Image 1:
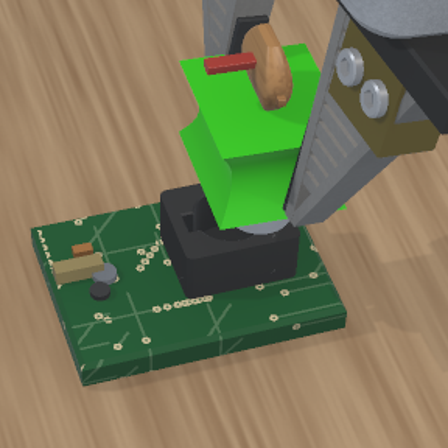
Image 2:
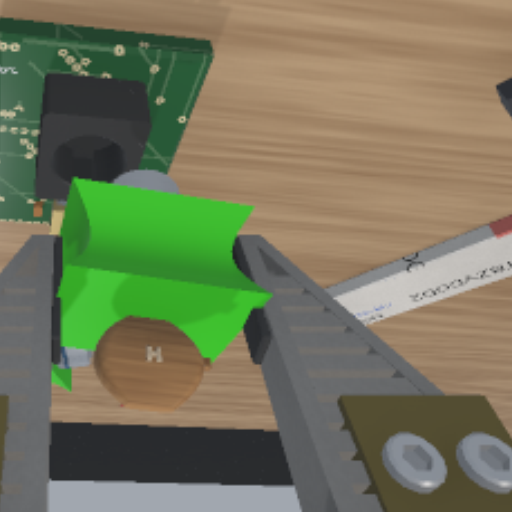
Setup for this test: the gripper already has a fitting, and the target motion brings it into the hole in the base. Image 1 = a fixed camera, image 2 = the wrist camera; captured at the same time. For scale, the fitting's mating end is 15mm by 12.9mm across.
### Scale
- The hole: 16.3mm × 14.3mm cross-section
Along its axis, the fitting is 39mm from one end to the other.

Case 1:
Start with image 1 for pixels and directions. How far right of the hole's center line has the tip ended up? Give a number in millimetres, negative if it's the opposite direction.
5.6

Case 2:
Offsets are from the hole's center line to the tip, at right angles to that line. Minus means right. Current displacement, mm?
-5.6 mm

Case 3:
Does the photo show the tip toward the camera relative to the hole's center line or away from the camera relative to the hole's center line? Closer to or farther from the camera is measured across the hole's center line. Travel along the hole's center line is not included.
Toward

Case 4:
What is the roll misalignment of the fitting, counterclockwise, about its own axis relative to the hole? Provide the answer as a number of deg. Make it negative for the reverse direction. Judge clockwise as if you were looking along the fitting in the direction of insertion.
-2

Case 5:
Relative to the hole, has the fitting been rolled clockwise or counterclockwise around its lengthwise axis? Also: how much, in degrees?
Clockwise, 2°

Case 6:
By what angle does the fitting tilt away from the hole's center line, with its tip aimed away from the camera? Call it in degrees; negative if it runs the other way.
-4
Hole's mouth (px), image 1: (229, 213)
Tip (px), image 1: (258, 212)
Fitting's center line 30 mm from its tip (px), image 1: (266, 79)
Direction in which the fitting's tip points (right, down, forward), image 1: [-0.05, 0.60, 0.80]
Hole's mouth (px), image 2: (88, 163)
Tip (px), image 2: (143, 192)
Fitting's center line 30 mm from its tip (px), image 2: (147, 346)
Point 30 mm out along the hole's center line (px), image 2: (93, 302)
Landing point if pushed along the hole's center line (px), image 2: (139, 158)
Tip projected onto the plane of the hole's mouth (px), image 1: (256, 244)

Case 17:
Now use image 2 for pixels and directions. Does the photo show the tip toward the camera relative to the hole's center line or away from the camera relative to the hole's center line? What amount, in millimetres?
Toward, 0.2 mm
